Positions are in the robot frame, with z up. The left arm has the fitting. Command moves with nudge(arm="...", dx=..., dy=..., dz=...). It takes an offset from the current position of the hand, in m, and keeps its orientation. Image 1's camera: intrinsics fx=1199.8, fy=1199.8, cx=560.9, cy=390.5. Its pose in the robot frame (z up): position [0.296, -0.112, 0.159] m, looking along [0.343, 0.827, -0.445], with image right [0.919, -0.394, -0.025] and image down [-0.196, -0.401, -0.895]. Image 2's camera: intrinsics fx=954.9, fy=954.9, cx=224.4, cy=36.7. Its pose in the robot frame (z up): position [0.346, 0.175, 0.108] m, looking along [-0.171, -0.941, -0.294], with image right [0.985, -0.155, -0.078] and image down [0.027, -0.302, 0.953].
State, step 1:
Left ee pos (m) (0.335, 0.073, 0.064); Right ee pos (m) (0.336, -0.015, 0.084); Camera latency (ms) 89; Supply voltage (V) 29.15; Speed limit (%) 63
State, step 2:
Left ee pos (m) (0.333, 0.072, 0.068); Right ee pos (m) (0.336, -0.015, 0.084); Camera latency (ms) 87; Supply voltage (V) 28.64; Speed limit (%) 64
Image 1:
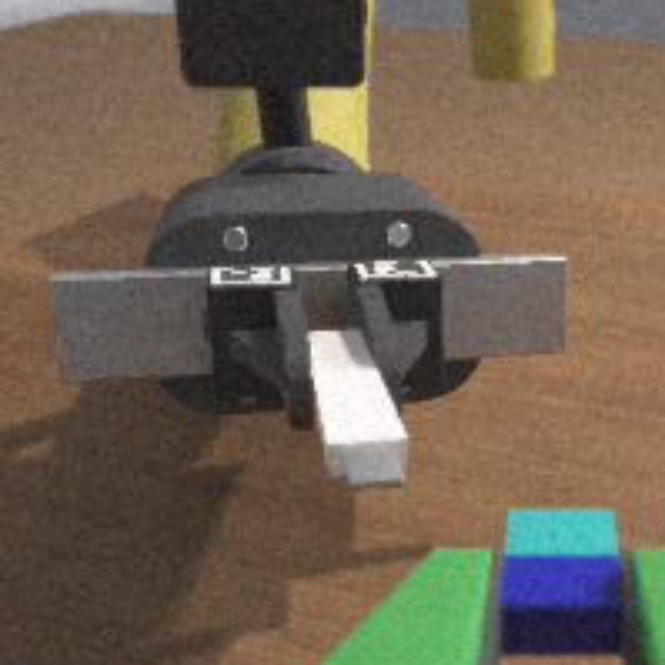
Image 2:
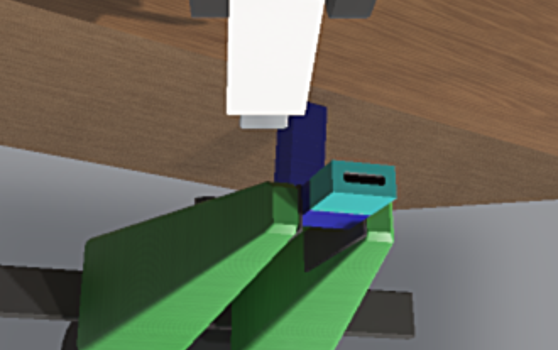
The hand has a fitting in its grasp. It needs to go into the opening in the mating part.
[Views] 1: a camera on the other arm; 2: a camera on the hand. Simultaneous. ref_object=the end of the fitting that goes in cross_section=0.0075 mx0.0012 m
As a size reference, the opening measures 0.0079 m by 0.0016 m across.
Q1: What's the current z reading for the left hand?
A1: 0.068
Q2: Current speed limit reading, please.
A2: 64%
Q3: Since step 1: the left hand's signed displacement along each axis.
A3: (-0.002, -0.001, 0.004)
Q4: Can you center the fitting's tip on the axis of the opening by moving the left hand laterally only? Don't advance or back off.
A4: nudge(arm="left", dx=0.023, dy=-0.010, dz=0.001)
